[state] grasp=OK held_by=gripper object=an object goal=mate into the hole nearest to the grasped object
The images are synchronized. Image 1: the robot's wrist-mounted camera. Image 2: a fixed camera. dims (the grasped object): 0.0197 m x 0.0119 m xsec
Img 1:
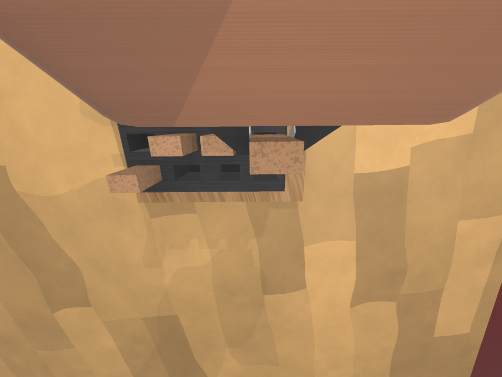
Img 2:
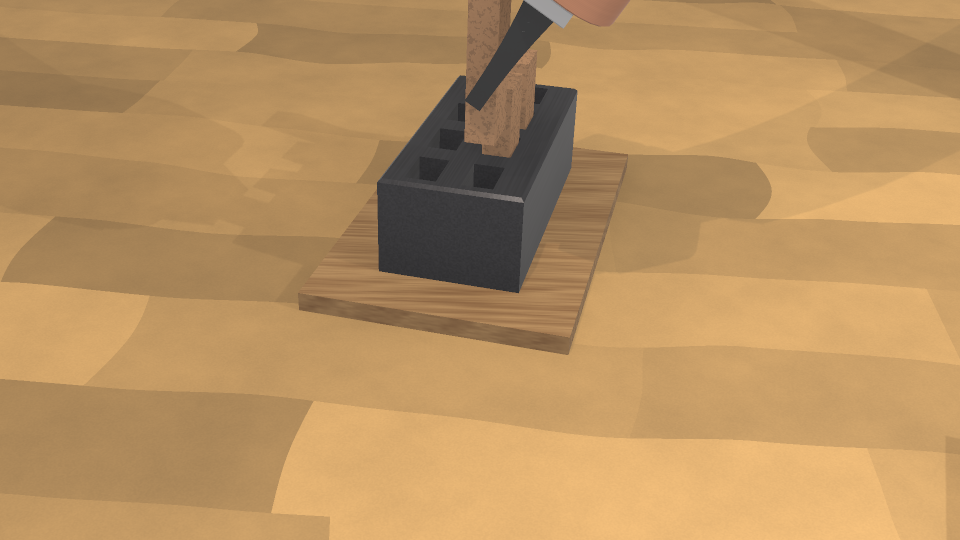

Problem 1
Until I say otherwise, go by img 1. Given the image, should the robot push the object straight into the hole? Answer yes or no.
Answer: Yes. It's lined up and straight, so guide it straight in.

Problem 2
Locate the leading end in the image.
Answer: [267, 143]

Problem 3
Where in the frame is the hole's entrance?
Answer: [266, 141]

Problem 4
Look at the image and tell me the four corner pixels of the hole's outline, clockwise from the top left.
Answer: [252, 132], [280, 132], [280, 150], [252, 150]

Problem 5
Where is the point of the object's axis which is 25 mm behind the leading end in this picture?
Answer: [269, 147]

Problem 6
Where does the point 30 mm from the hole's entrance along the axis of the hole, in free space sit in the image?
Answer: [268, 145]

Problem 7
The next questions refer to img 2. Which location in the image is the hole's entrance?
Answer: [483, 176]

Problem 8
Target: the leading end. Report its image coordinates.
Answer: [485, 134]

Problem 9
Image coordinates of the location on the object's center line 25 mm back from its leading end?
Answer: [487, 74]

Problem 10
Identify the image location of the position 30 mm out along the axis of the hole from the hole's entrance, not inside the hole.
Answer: [485, 107]

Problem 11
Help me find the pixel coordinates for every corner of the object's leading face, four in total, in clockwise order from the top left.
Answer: [476, 123], [505, 126], [493, 146], [464, 142]

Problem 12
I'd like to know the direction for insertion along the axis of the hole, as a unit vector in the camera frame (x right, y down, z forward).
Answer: [-0.03, 0.86, 0.51]

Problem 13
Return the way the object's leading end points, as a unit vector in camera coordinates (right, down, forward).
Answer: [-0.03, 0.86, 0.52]

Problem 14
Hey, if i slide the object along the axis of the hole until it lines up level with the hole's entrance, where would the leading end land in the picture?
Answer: [483, 176]

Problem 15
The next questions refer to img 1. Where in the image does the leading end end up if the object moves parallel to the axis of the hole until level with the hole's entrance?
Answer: [266, 141]
